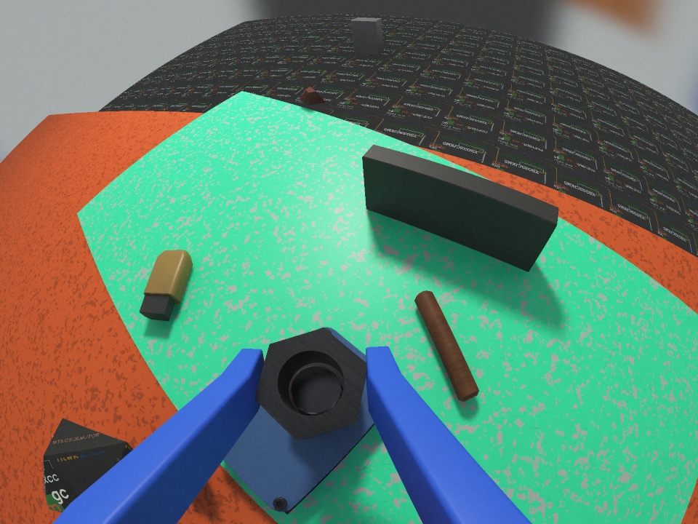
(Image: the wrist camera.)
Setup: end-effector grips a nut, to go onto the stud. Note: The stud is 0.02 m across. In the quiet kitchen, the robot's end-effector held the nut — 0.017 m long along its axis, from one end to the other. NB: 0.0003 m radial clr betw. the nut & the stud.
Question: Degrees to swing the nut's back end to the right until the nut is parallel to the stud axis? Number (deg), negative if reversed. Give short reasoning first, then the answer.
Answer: Leading end at [317, 390]
10 mm back along its center line: [313, 386]
If it were straight, that would be at [313, 386]
The difference has a component of 0.1 px to the left
At about 3.05 px/mm, that's 0.1 / 3.05 = 0.0 mm
Its back end leans asin(0.0 / 10) = 0° that way
Final answer: 0
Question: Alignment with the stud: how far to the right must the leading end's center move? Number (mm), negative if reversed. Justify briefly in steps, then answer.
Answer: Leading end at [317, 390], stud at [314, 389]
Gap along the axis ≈ 6.9 mm
Pushed straight on, it lands at [319, 392]
Its miss has a component of 4.6 px to the right
Scale that way ≈ 2.64 px/mm
Offset = 4.6 / 2.64 = 1.7 mm
Final answer: -1.7
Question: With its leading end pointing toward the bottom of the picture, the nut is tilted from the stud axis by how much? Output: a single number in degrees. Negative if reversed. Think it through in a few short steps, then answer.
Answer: Leading end at [317, 390]
10 mm back along its center line: [313, 386]
If it were straight, that would be at [313, 386]
The difference has a component of 0.0 px toward the top of the picture
At about 2.97 px/mm, that's 0.0 / 2.97 = 0.0 mm
Its back end leans asin(0.0 / 10) = 0° that way
Final answer: 0
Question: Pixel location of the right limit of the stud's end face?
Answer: [338, 389]
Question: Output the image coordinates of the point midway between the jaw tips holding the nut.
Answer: [314, 367]
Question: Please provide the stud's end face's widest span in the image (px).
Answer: 47 px
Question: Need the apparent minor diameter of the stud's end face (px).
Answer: 46 px
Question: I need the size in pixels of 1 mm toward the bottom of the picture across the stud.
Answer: 2.6
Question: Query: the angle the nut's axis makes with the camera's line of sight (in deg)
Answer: 11°
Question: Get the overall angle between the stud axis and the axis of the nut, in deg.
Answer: 0°
